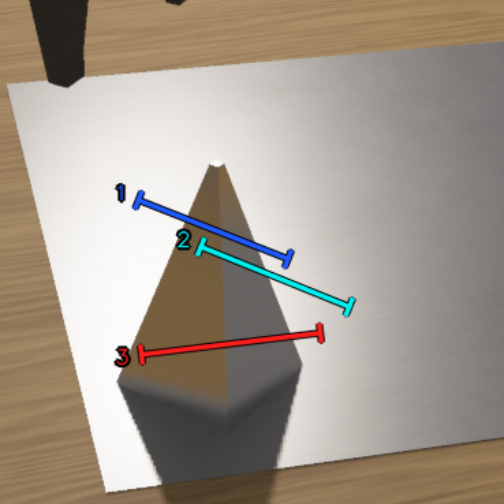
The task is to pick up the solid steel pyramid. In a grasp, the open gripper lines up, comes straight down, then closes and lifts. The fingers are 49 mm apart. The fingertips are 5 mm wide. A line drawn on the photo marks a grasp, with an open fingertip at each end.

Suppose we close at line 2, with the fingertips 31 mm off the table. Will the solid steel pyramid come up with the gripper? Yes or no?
No
